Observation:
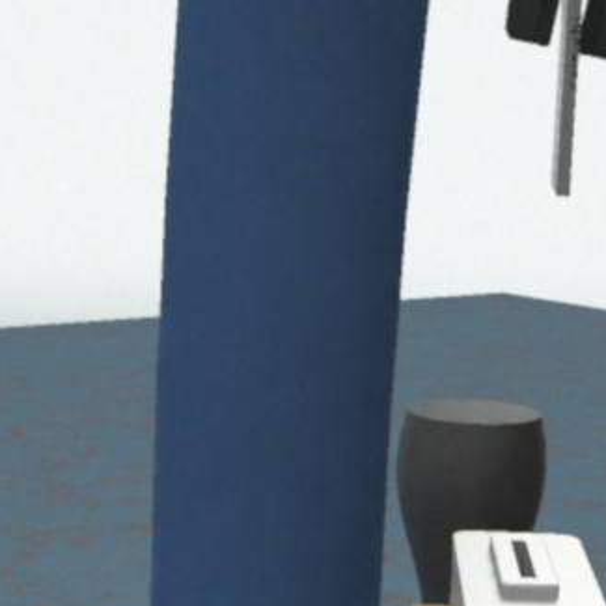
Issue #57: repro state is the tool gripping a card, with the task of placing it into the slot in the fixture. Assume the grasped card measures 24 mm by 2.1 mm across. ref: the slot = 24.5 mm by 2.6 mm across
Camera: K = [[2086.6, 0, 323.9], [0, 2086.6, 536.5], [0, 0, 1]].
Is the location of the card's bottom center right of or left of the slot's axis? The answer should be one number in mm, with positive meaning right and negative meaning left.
2.1
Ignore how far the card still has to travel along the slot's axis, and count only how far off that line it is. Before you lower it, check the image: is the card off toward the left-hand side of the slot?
No
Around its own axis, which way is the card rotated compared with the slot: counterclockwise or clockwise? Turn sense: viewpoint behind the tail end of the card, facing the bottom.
clockwise
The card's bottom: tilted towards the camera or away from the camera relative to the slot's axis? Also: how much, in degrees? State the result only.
0°
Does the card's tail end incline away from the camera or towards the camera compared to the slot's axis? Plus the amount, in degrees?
0°
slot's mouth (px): (523, 558)
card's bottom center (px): (559, 191)
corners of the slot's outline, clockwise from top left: (510, 539), (526, 540), (537, 578), (520, 578)
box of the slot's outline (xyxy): [510, 539, 537, 578]
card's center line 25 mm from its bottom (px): (570, 19)
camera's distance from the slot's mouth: 32.8 cm
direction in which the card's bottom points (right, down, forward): [-0.04, 0.97, 0.23]
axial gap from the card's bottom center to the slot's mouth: 57.0 mm
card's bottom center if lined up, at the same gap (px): (545, 190)
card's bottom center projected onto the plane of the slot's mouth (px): (537, 559)
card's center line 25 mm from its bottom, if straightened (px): (570, 19)
